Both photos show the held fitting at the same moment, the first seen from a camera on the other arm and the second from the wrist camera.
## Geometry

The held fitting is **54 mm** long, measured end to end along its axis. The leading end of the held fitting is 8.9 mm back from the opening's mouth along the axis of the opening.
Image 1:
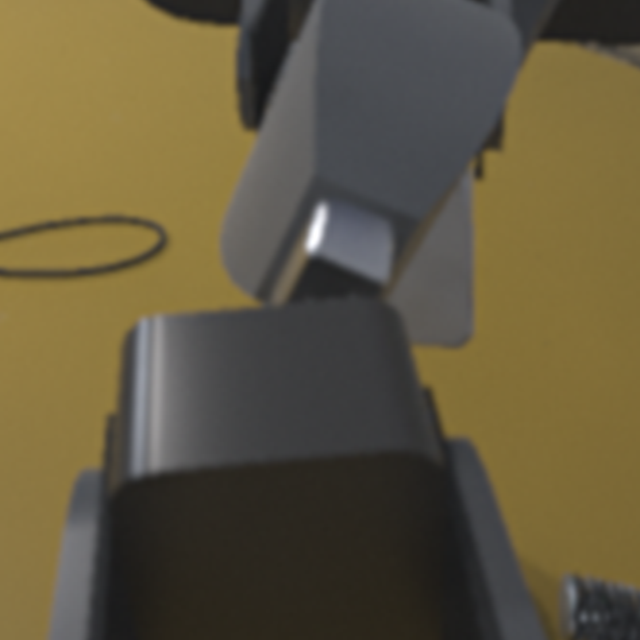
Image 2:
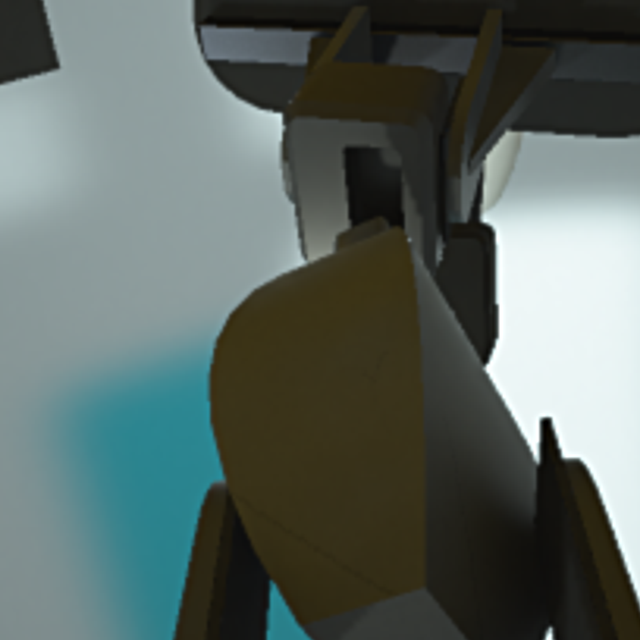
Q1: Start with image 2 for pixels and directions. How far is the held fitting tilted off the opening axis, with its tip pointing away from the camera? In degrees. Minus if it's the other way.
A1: 7

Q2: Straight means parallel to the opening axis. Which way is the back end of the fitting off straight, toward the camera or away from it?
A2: Toward the camera, by 7°.

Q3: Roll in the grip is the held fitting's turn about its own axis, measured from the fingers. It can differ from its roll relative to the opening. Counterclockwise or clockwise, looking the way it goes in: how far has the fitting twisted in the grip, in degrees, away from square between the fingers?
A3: counterclockwise, 23 degrees

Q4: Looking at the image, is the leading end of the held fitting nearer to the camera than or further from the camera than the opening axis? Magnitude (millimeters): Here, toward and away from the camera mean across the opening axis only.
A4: further, 5 mm

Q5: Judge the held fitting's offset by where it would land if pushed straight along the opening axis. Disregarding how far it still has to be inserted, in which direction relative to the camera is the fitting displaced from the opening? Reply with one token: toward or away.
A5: away

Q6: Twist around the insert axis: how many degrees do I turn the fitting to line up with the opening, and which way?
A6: 23°, clockwise

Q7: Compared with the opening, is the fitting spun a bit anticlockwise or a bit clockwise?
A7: anticlockwise
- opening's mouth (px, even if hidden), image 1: (301, 439)
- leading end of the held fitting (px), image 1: (319, 318)
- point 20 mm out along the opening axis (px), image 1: (282, 284)
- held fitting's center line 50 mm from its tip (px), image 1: (376, 59)
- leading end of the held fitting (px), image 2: (381, 262)
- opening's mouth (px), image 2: (374, 193)
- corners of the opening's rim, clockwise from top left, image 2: (341, 144), (400, 149), (405, 240), (350, 234)
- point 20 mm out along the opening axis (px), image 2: (337, 277)
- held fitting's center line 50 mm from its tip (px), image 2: (407, 613)
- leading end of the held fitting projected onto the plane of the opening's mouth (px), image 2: (395, 226)
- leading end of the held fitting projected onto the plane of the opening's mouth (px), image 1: (332, 393)
